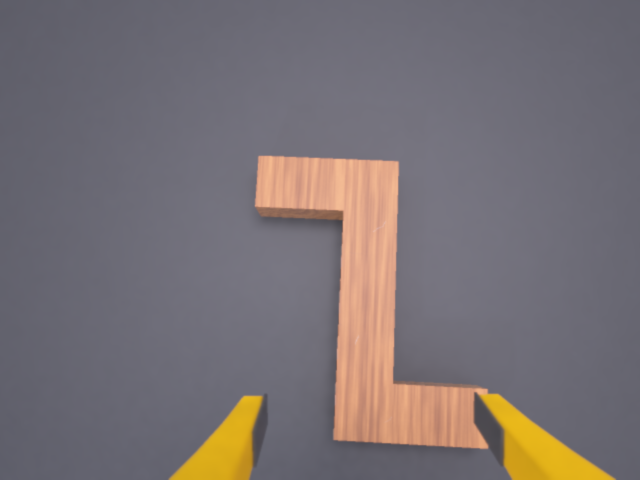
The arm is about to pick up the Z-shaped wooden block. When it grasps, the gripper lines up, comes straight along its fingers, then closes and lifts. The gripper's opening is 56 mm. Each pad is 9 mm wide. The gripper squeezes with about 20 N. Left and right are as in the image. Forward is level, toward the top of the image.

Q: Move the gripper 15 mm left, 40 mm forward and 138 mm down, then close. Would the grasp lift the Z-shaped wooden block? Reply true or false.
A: false

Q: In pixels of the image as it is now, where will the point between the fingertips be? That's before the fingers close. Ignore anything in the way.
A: (322, 297)

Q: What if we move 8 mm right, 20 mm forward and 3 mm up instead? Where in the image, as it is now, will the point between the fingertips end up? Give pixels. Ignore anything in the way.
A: (397, 334)

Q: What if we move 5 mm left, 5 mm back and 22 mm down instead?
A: (349, 414)

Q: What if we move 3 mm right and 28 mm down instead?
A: (372, 397)

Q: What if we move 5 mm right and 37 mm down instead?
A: (377, 394)
